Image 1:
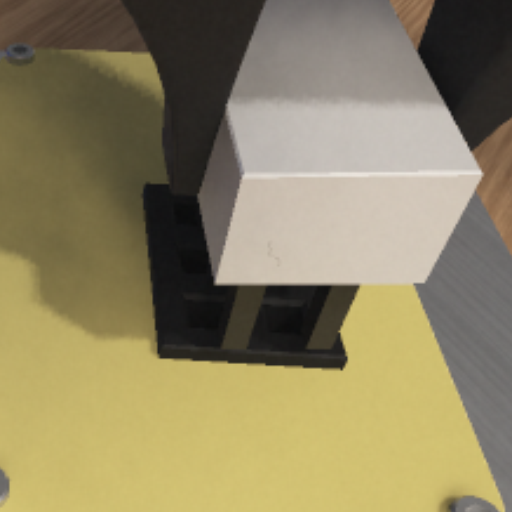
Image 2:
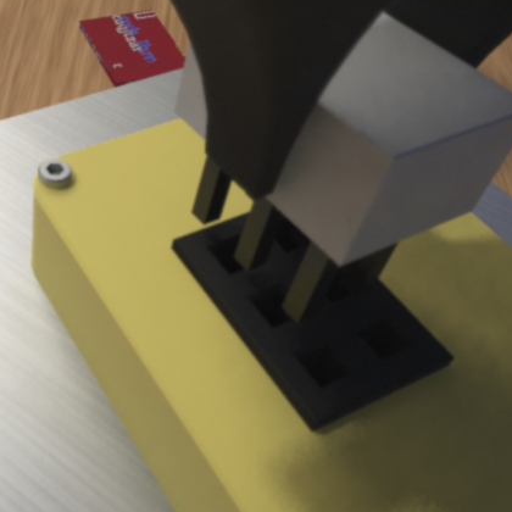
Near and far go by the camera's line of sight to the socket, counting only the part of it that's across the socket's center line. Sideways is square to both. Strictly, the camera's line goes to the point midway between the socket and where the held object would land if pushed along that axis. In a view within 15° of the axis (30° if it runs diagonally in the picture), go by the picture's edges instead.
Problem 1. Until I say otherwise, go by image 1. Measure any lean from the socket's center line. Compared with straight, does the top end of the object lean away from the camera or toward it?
toward
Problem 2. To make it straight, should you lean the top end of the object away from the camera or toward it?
away
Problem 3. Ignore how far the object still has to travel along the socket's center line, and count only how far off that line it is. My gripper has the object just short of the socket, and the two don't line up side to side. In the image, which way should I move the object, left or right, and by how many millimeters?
Left, 4.1 mm
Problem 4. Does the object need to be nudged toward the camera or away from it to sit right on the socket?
Away from it
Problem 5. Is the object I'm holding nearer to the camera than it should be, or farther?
It's nearer than it should be.
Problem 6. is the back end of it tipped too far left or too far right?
left
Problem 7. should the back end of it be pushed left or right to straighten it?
right
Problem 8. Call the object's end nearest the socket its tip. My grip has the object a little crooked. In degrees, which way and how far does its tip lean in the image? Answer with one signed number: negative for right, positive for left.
-1.8°
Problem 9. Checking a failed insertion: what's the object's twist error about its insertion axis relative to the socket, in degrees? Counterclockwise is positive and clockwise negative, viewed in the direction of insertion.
2.0°
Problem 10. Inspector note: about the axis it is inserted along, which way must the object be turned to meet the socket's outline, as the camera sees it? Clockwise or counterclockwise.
clockwise
